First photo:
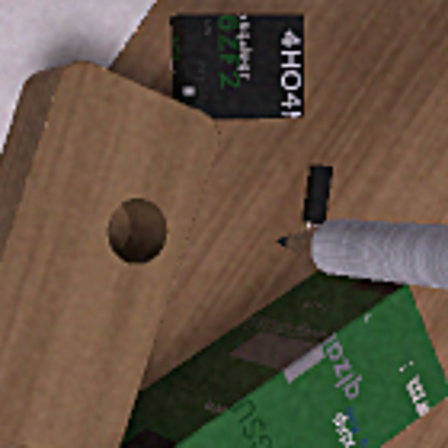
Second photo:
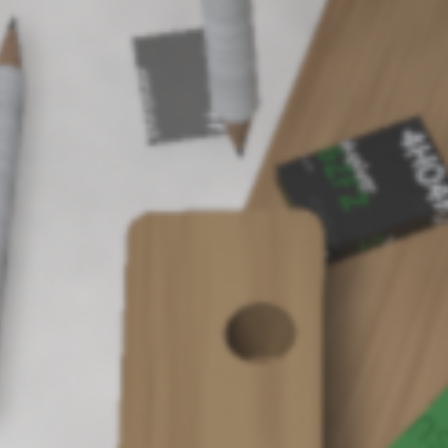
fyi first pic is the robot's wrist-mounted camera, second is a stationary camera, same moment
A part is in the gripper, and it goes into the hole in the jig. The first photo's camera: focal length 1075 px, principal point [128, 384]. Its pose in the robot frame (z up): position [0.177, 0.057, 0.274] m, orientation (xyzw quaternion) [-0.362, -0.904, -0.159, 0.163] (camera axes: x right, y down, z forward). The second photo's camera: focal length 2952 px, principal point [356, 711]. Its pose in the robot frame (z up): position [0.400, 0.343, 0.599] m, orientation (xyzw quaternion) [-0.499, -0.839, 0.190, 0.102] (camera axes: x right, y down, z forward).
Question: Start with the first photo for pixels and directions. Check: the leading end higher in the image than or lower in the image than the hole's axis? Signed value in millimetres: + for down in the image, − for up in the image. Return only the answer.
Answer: -1.0
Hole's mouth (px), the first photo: [137, 231]
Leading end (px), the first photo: [279, 241]
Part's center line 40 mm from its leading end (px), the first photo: [413, 253]
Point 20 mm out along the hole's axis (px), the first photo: [173, 235]
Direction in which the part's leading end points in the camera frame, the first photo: [-0.41, -0.17, 0.90]
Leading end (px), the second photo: [240, 156]
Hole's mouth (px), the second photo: [260, 333]
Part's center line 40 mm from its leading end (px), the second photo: [229, 34]
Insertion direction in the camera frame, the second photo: [0.02, 0.42, 0.91]
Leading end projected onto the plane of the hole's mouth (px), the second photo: [256, 330]
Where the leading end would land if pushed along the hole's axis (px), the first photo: [135, 227]
